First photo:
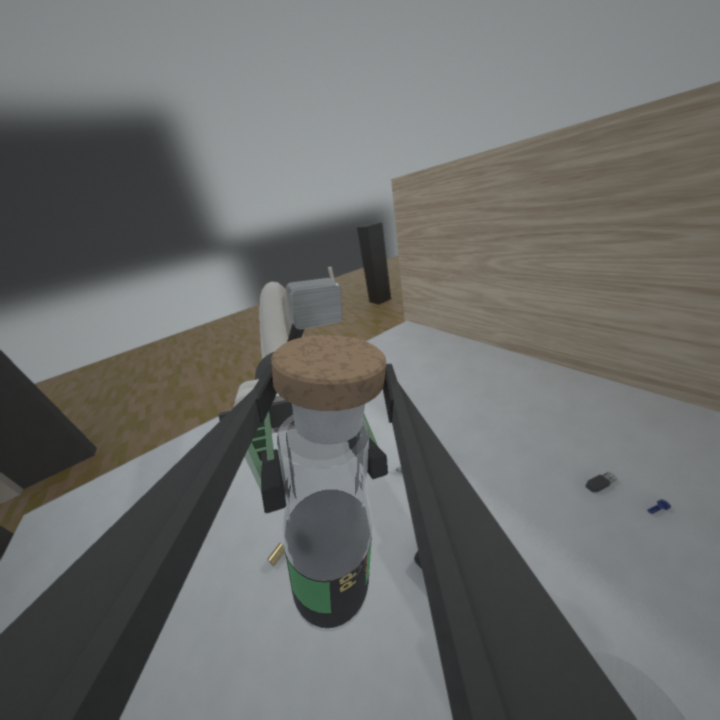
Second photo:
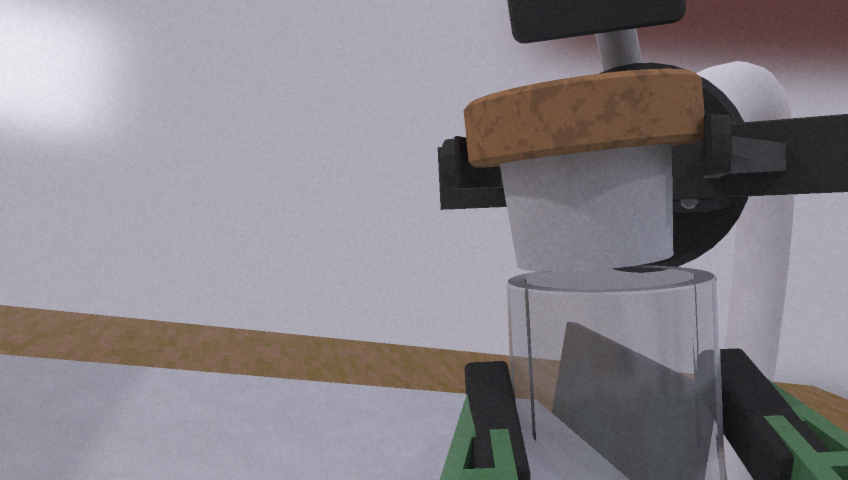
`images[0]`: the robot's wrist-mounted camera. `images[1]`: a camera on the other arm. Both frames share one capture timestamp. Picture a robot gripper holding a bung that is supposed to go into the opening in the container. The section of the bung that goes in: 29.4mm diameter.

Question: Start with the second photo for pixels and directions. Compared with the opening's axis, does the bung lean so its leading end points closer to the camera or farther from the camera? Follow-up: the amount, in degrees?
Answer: Farther, 1 degree
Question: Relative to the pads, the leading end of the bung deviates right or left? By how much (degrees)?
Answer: Right, 3 degrees
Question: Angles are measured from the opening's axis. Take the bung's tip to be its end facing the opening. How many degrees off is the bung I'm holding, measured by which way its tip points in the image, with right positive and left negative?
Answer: 3°
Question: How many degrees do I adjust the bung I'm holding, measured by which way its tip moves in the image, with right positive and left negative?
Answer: -3°
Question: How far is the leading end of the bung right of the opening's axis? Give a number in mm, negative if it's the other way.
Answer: -2.3
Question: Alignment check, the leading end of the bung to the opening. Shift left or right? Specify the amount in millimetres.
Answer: Right, 2.3 mm
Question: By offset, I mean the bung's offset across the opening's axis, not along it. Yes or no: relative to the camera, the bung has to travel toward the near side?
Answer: No
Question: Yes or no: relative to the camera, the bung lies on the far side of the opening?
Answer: No
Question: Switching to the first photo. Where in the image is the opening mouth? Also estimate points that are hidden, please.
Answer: (323, 431)
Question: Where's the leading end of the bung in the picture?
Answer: (328, 420)
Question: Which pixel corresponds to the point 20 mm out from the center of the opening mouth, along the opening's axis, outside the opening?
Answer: (321, 389)
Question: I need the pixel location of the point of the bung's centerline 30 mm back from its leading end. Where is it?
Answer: (329, 354)
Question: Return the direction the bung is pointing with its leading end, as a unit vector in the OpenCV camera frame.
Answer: [-0.05, 0.91, 0.41]
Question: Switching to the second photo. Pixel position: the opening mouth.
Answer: (606, 277)
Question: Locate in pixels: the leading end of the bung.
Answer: (592, 259)
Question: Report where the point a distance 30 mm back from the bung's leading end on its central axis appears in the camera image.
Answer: (577, 94)
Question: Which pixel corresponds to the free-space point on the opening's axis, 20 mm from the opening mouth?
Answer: (601, 168)
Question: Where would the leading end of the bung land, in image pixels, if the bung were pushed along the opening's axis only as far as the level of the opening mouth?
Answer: (593, 278)
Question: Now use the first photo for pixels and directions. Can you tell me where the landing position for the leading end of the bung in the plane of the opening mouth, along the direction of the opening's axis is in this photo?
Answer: (329, 427)
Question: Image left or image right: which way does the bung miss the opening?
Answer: Image right
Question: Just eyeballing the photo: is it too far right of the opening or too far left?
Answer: It's too far right.
